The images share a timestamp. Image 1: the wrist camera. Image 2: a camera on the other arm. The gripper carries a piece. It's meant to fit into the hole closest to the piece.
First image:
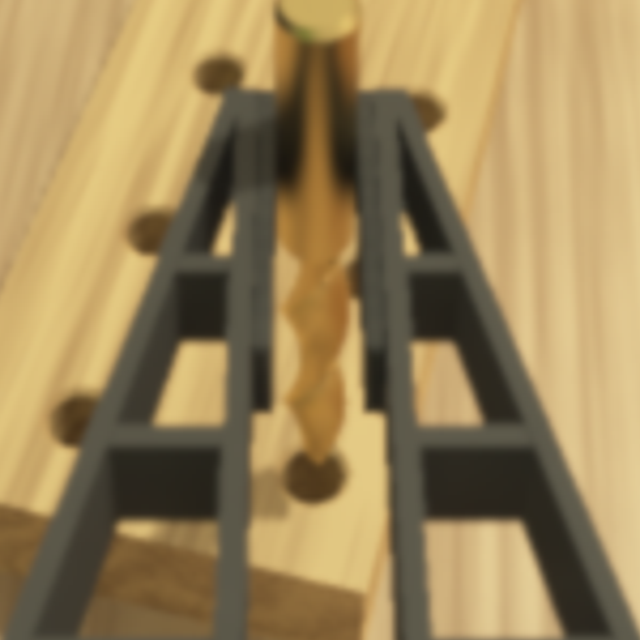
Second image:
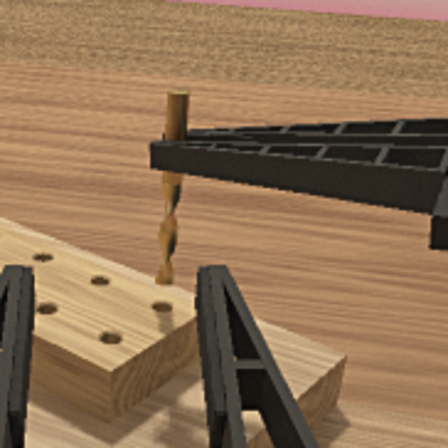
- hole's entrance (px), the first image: (312, 473)
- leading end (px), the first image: (314, 435)
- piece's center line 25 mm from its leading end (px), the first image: (314, 323)
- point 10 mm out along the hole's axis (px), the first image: (313, 434)
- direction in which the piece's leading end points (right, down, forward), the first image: [0.00, 0.62, 0.79]
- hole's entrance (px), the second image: (162, 306)
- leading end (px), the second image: (164, 283)
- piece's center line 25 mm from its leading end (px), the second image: (169, 223)
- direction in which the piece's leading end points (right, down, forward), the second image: [-0.03, 0.86, 0.50]
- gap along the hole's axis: 9.7 mm
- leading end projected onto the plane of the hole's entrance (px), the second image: (162, 306)
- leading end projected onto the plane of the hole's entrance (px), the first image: (313, 472)
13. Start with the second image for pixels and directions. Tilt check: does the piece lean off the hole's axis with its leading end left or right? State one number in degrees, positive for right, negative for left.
0
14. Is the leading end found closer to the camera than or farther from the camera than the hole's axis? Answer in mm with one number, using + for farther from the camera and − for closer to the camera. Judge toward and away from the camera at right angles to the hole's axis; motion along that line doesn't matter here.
0.1
